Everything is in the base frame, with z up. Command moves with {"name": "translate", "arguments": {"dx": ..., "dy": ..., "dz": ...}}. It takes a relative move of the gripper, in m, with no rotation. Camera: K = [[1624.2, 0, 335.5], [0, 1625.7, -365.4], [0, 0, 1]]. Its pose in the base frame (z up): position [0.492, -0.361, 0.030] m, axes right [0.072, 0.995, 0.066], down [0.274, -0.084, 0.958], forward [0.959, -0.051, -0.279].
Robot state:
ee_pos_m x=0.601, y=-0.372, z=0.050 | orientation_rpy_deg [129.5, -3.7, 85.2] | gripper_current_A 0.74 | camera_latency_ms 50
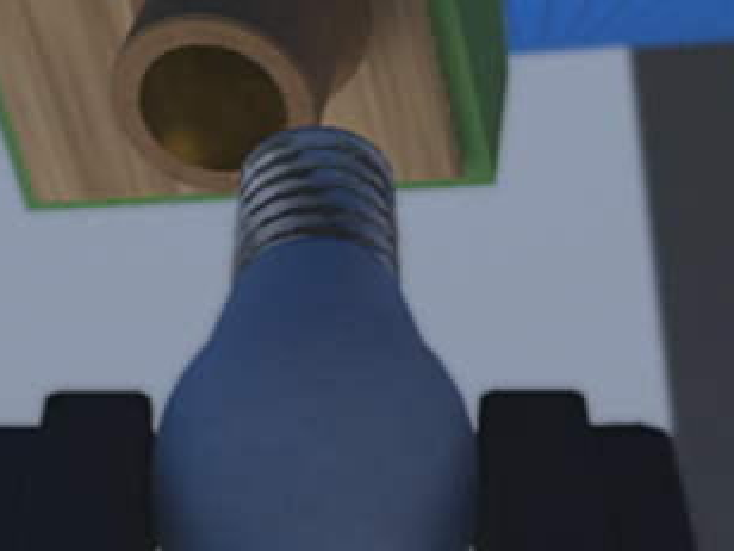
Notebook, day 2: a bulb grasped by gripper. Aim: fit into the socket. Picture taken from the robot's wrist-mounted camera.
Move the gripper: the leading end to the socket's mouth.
{"name": "translate", "arguments": {"dx": 0.008, "dy": -0.009, "dz": -0.006}}
